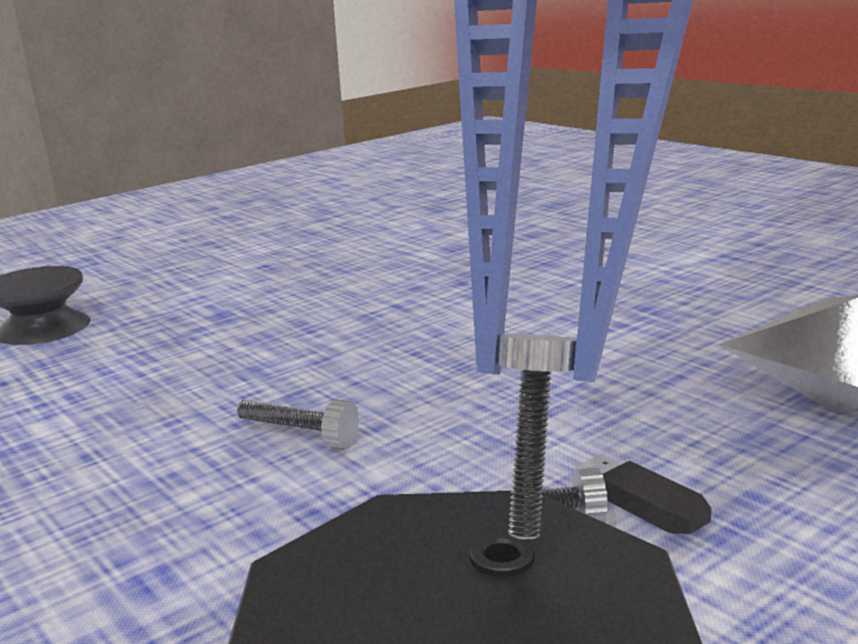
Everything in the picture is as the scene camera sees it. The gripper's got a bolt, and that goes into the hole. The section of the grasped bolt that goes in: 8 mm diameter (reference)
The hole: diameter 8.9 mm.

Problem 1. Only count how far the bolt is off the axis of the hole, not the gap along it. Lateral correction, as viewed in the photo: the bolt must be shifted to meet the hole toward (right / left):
Left

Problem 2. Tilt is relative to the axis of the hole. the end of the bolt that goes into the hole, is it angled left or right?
left

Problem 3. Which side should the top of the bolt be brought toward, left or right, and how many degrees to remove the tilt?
Left, 4.3°

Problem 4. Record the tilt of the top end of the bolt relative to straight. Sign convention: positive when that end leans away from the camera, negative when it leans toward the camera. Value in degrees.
18.1°

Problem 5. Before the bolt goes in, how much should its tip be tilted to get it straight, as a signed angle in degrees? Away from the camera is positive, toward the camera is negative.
+18.1°

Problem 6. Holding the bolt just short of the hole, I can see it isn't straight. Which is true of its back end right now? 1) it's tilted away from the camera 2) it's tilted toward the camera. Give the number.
1

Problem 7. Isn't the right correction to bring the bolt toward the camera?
No

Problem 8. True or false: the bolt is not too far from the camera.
True
